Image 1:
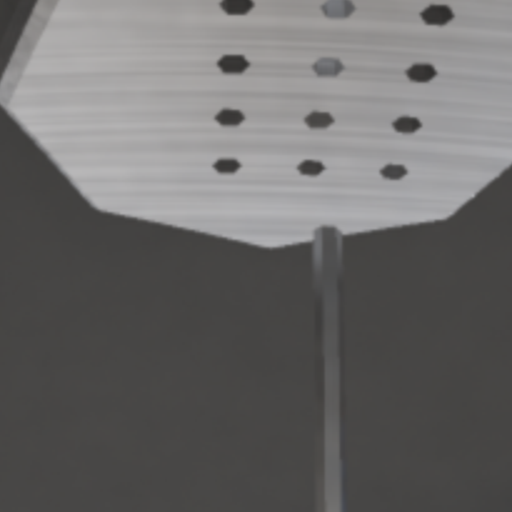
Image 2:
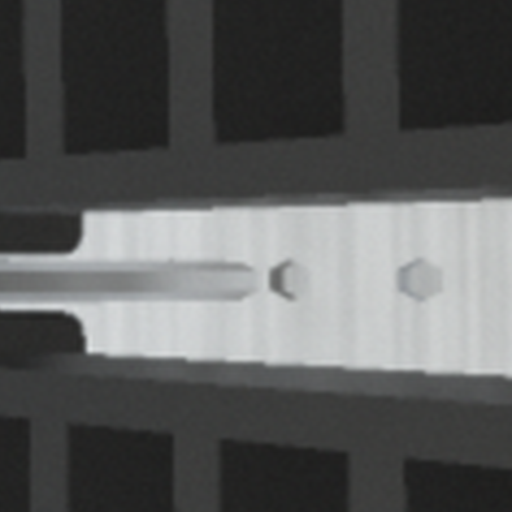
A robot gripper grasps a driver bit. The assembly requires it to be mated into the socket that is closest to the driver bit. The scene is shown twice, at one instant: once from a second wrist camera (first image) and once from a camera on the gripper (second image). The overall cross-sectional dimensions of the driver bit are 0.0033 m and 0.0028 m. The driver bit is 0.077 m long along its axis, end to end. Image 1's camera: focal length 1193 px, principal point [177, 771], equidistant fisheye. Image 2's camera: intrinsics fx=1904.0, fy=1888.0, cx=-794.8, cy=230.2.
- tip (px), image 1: [327, 229]
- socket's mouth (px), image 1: [319, 120]
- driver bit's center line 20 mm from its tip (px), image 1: [330, 395]
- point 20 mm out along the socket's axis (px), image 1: [328, 255]
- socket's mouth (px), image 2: [290, 279]
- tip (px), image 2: [242, 281]
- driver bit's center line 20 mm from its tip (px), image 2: [108, 281]
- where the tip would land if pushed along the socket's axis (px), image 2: [306, 278]
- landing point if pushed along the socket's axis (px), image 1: [319, 113]

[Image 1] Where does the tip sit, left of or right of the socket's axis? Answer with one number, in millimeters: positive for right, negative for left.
0.1

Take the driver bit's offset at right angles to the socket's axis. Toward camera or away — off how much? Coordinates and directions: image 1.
1.4 mm toward the camera.

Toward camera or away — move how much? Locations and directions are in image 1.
1.4 mm away from the camera.

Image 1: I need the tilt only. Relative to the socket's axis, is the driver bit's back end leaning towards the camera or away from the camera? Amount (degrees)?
10 degrees away

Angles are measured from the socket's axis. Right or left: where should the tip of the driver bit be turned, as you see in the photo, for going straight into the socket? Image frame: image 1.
left

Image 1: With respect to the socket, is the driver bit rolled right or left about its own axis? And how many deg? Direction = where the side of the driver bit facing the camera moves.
0 degrees
